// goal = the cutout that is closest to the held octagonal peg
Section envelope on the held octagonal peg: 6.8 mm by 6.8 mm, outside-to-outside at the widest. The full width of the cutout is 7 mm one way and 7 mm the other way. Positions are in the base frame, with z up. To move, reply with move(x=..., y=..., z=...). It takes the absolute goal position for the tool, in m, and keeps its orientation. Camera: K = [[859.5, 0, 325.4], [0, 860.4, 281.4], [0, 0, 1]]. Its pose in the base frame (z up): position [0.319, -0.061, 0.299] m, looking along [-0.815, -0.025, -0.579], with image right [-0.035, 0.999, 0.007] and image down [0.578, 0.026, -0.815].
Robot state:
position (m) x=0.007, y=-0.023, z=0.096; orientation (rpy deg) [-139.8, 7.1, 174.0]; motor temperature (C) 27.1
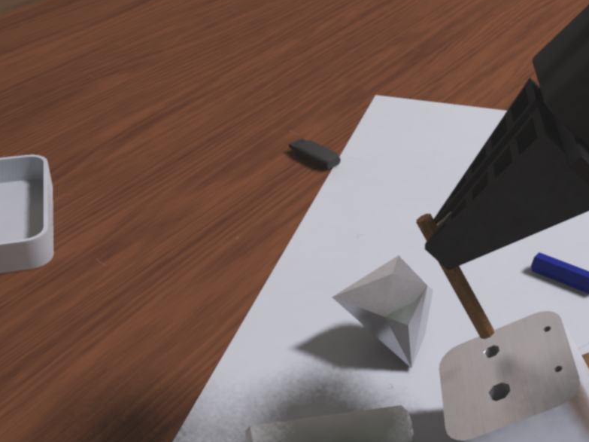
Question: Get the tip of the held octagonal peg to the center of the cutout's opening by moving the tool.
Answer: move(x=0.007, y=-0.020, z=0.086)
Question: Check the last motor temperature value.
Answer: 27.1 C
